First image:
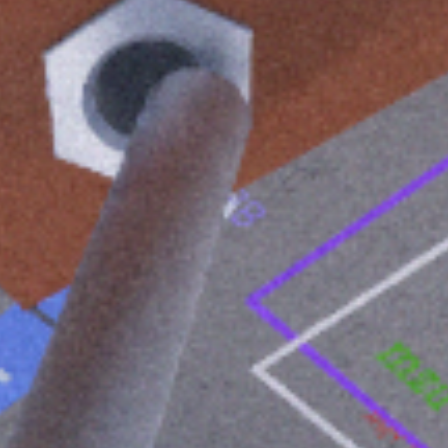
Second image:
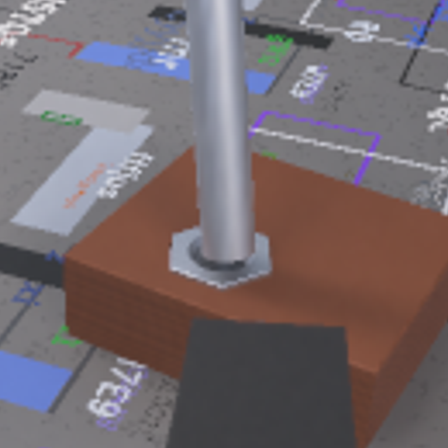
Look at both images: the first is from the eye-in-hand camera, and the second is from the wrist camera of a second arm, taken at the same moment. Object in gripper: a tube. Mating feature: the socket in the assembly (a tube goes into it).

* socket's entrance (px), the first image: x=149, y=98
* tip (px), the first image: x=196, y=119
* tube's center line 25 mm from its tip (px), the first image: x=158, y=227
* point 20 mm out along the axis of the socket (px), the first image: x=156, y=184
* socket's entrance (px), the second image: x=220, y=251
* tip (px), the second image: x=229, y=251
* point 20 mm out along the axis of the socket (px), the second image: x=224, y=192
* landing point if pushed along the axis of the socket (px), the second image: x=228, y=264
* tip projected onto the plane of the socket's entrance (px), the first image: x=194, y=101

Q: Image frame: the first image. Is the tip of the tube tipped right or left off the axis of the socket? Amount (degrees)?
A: 15° right

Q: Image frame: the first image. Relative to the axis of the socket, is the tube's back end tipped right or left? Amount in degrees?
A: 15° left

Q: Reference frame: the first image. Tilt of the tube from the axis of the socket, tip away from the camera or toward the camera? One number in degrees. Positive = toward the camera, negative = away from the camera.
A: -3

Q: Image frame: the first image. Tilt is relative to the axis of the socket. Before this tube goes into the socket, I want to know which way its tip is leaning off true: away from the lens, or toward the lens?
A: Away from the lens

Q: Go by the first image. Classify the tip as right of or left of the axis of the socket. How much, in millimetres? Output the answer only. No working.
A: 6 mm right

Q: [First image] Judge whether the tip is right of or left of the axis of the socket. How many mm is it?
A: 6 mm right

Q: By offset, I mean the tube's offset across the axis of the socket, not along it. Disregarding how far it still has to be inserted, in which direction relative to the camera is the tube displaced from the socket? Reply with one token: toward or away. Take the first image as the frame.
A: away

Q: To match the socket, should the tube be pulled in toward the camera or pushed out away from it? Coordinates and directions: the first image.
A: Pulled in
